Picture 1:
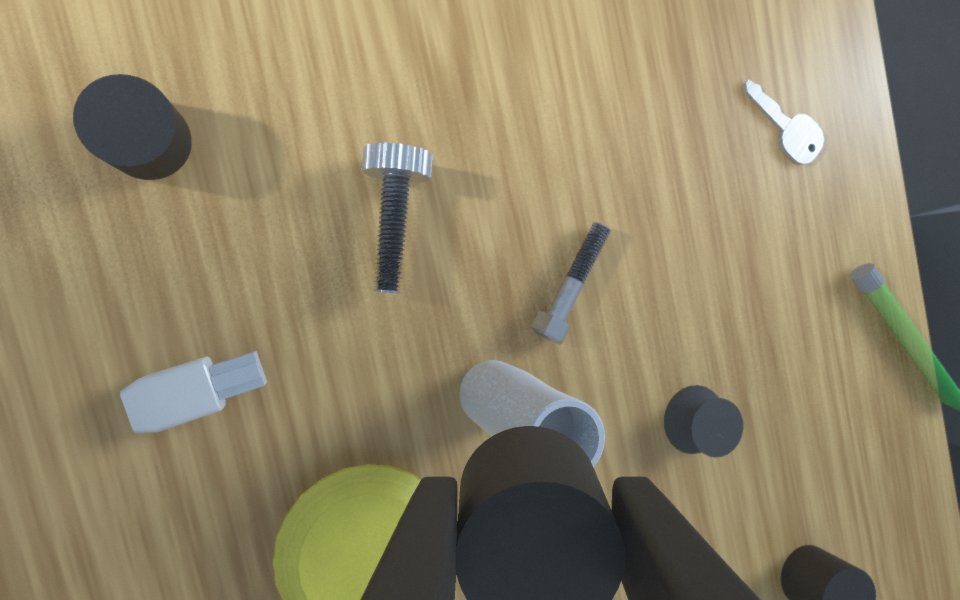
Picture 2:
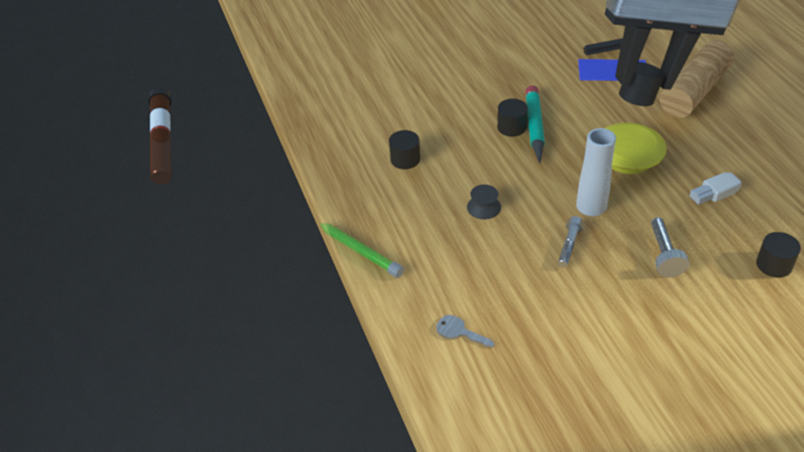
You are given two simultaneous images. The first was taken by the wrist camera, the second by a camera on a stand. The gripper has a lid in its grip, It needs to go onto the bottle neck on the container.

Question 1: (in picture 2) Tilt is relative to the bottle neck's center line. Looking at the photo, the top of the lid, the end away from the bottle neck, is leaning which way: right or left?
right
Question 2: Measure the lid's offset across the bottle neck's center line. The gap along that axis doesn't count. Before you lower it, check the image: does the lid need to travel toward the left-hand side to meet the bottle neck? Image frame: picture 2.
Yes
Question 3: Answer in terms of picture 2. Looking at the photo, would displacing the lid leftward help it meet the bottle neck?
Yes
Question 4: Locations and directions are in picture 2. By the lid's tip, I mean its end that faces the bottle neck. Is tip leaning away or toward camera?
toward
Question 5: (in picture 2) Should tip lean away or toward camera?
away
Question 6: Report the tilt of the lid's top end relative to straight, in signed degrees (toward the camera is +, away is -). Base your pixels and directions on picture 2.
-14°
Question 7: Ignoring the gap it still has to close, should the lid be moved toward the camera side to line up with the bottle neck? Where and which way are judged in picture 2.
Yes
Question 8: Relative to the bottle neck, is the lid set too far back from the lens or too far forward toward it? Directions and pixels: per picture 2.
Too far back from the lens, 9.1 mm.
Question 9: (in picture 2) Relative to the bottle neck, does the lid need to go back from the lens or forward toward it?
Forward toward the lens, 9.1 mm.
